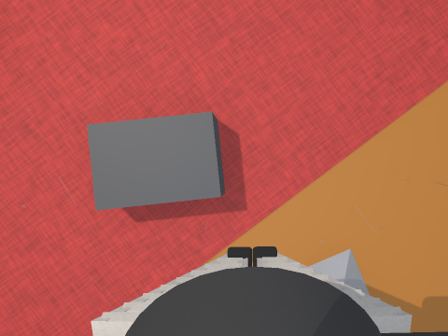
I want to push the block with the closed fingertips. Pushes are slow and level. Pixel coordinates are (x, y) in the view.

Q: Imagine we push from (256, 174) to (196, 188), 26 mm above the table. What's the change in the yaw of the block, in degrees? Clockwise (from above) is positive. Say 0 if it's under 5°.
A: 31
